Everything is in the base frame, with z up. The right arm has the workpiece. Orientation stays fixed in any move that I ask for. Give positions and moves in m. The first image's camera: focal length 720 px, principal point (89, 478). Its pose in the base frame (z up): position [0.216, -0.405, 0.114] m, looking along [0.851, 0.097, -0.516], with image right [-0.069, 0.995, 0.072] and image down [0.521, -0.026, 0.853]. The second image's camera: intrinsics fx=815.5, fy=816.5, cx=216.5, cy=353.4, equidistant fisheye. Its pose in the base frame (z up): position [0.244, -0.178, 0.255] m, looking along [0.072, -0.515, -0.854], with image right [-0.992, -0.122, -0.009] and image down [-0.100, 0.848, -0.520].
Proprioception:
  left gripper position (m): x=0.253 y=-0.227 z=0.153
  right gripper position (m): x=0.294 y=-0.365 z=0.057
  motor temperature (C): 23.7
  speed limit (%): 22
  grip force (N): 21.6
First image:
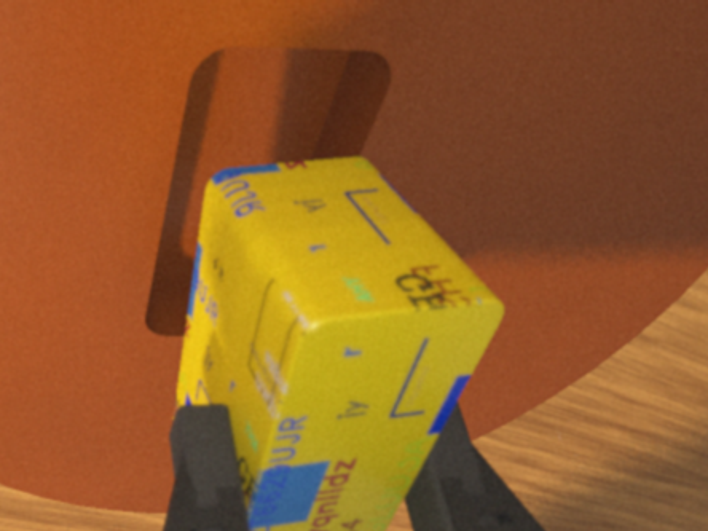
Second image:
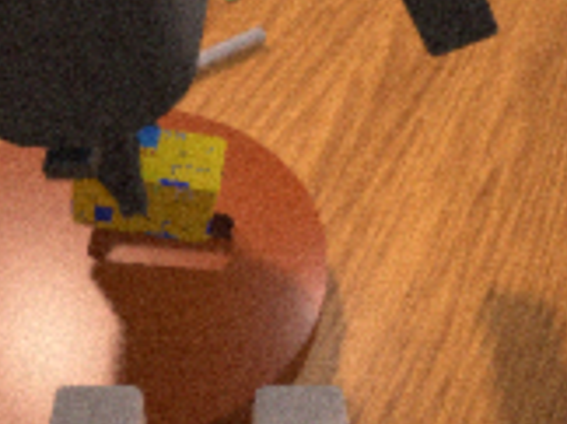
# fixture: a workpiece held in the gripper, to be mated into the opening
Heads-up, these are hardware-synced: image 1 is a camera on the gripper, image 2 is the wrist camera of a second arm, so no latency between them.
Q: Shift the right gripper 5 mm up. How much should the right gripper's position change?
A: x=0.000 y=0.000 z=0.005
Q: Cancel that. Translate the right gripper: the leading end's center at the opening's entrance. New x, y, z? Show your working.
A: Now at x=0.294 y=-0.365 z=0.057
Move by x=-0.006 y=0.000 z=-0.015
x: 0.294 - 0.006 = 0.288
y: -0.365 + 0.000 = -0.365
z: 0.057 - 0.015 = 0.042
Final answer: x=0.288 y=-0.365 z=0.042
